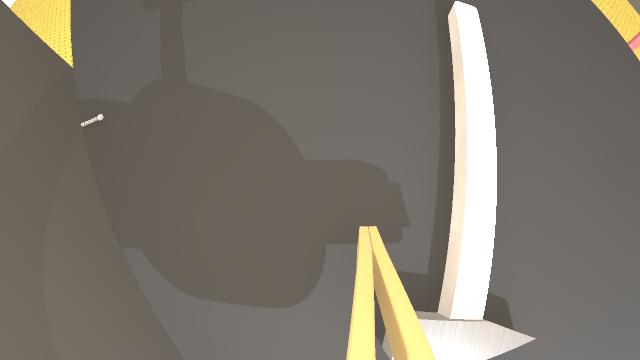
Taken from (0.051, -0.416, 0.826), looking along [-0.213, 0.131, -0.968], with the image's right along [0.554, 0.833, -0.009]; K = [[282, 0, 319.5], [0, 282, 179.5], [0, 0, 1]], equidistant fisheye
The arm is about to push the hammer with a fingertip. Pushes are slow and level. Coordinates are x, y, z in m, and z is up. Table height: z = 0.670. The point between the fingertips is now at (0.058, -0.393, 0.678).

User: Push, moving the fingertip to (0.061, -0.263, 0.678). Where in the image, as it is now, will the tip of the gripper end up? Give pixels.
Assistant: (514, 126)

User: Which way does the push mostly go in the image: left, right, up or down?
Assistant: right

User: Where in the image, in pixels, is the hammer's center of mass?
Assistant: (459, 305)

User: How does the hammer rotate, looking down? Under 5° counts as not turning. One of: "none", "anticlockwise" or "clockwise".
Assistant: clockwise
